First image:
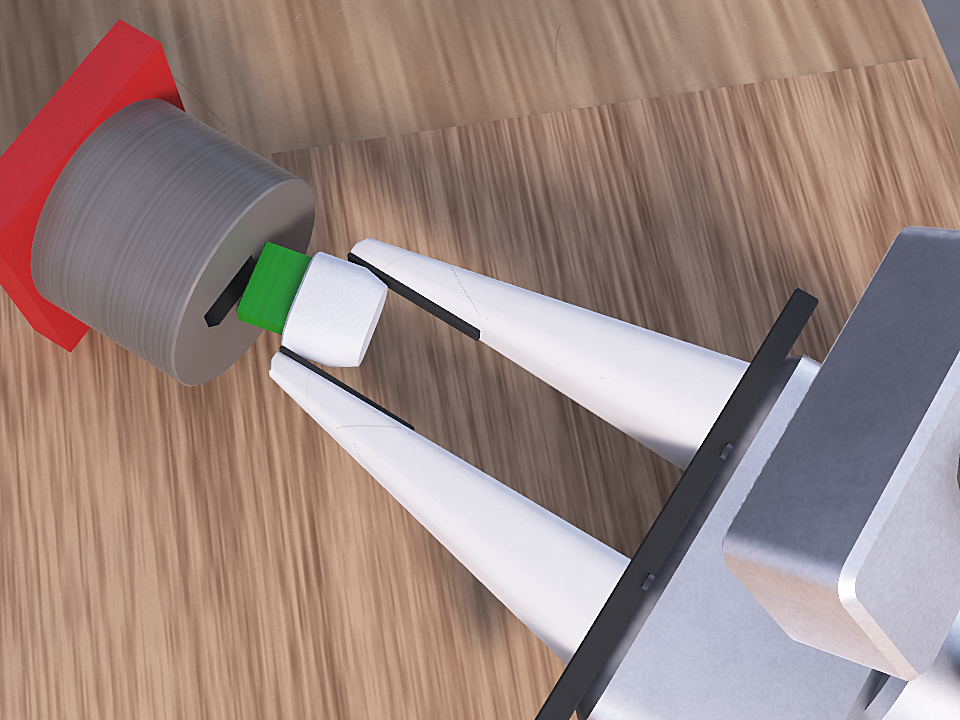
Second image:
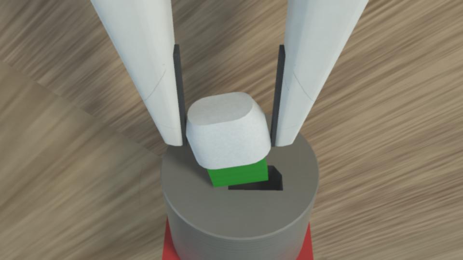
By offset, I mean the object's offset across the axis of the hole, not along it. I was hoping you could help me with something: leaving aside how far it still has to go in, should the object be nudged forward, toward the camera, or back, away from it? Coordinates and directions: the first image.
forward
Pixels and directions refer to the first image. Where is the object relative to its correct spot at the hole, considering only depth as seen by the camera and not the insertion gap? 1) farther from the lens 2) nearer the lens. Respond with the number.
1
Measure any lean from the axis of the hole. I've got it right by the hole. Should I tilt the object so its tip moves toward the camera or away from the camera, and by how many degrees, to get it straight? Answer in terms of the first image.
Tip away from the camera, 9°
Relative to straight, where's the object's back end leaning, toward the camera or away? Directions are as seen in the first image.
It's leaning away from the camera.
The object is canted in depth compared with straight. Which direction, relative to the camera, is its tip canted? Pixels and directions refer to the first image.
Toward the camera
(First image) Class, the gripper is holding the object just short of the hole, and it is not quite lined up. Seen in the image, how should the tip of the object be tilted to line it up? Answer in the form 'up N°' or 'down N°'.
up 11°
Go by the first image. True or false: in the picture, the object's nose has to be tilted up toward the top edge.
True
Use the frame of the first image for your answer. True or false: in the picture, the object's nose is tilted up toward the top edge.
False
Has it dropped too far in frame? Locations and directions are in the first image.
No
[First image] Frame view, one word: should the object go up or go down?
down
